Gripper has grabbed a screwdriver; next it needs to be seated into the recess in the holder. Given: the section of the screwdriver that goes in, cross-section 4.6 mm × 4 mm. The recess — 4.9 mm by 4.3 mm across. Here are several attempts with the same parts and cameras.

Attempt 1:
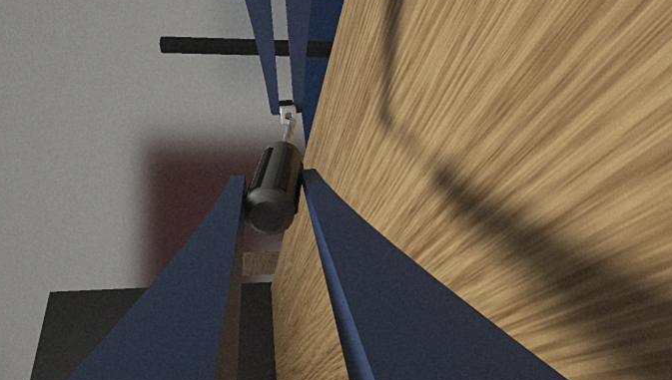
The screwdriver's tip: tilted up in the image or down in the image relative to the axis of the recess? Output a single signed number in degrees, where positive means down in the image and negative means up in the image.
-6
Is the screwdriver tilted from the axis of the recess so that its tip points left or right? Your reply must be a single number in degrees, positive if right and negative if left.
+9
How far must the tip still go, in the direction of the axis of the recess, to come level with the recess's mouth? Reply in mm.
Hard to tell when looking along the axis: about 0 to 15 mm. A look from the side would settle it.

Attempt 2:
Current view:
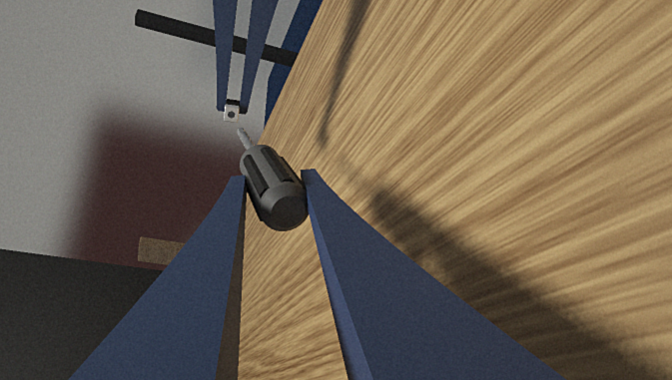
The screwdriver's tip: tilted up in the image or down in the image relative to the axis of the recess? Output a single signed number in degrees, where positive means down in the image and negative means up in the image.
-2
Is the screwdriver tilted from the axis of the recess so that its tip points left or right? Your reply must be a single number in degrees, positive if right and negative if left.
-9
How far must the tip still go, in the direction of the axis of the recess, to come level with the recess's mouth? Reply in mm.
Hard to tell when looking along the axis: about 8 to 34 mm. A look from the side would settle it.

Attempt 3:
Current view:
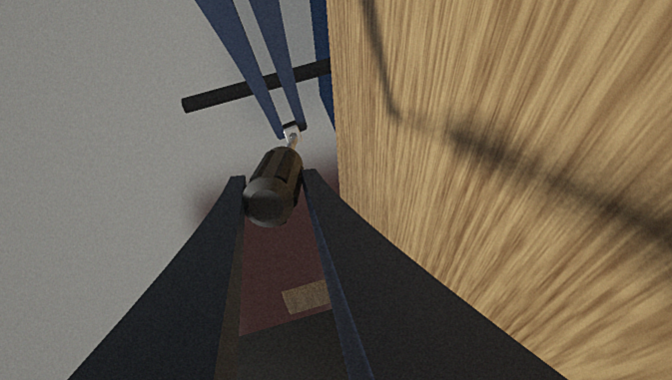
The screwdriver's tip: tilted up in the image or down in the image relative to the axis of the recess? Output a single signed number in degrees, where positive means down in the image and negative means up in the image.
-2
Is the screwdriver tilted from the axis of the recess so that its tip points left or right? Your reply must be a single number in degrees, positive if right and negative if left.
+8
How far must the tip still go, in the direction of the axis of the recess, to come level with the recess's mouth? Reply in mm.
Hard to tell when looking along the axis: about 0 to 16 mm. A look from the side would settle it.

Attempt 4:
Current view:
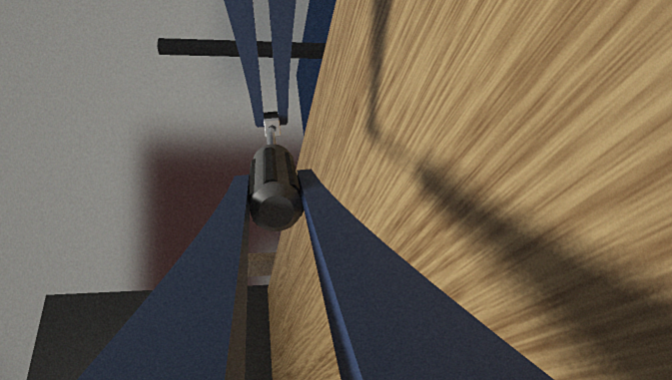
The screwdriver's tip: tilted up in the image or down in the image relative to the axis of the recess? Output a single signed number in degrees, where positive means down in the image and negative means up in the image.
-2
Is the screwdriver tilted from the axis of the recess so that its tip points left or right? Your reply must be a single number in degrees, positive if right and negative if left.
0
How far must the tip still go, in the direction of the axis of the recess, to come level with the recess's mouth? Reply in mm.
Hard to tell when looking along the axis: about 0 to 11 mm. A look from the side would settle it.

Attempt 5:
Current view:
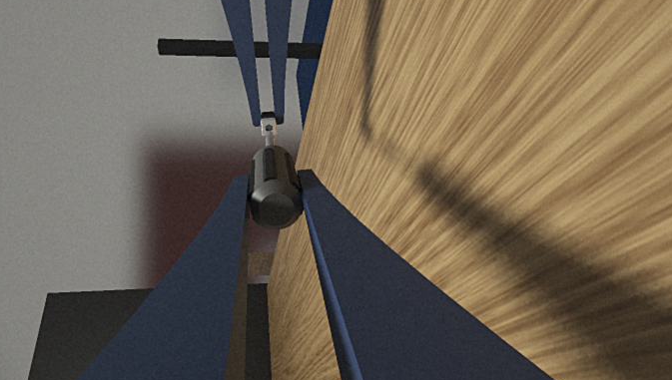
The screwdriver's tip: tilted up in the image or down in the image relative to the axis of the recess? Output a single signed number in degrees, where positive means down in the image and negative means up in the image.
0
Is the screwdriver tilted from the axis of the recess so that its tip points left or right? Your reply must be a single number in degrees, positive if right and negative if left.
0
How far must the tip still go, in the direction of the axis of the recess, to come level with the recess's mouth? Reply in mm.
Hard to tell when looking along the axis: about 0 to 22 mm. A look from the side would settle it.
